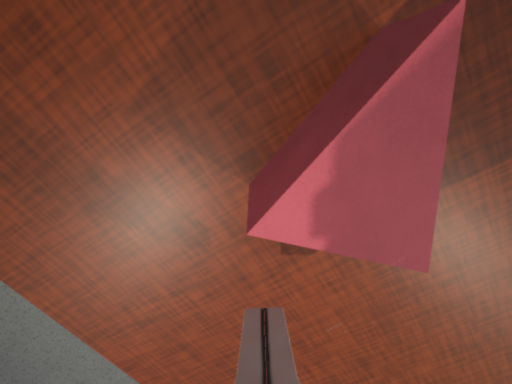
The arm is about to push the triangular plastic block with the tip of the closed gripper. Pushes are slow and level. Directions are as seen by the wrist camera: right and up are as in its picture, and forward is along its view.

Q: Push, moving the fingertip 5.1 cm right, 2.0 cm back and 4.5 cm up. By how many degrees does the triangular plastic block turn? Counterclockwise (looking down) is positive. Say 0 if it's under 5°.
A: 29

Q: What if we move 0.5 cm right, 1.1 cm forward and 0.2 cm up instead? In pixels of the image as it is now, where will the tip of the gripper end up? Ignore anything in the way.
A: (273, 302)

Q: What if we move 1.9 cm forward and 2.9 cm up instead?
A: (263, 245)
